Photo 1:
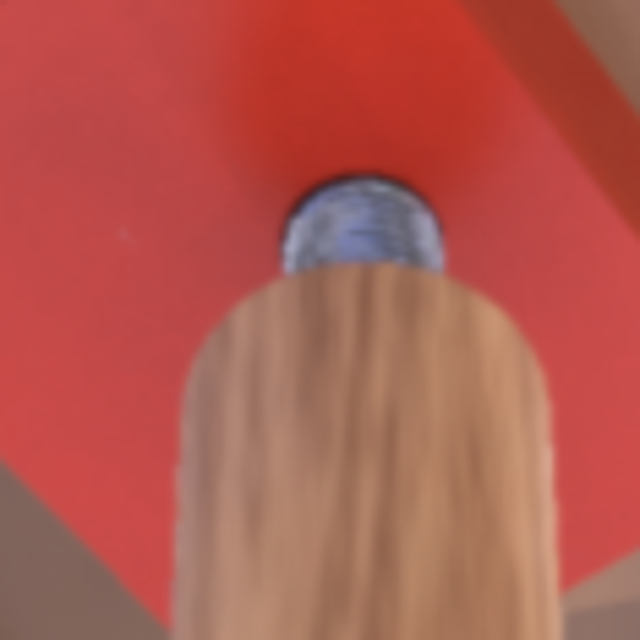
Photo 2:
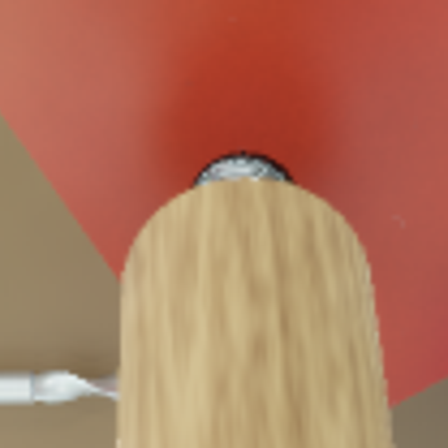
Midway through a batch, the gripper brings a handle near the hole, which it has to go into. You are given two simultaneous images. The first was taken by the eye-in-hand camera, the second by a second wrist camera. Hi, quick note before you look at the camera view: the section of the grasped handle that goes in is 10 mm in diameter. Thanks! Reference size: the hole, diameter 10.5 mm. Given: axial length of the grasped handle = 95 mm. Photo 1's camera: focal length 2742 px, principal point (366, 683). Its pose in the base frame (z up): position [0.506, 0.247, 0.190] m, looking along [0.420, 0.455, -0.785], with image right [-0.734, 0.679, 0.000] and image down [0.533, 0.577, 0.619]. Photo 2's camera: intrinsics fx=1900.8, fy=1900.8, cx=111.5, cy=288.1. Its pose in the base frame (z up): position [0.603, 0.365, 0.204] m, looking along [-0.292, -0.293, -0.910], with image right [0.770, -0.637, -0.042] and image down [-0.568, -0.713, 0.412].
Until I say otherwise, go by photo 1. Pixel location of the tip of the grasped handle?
(365, 247)
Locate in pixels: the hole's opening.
(361, 246)
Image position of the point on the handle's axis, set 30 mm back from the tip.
(365, 516)
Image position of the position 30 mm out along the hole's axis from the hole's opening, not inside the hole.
(361, 514)
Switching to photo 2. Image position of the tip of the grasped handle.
(241, 204)
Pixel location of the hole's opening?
(243, 203)
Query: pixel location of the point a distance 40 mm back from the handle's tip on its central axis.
(251, 400)
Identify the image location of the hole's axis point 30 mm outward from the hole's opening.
(251, 341)
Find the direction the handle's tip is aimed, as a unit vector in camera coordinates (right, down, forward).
[0.04, -0.41, 0.91]
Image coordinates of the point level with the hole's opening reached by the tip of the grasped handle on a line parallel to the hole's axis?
(241, 203)
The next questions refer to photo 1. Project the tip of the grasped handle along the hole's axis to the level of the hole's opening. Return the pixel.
(365, 246)
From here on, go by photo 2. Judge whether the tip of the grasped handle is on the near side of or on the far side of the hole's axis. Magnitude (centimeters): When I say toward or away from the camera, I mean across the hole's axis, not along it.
0.0 cm
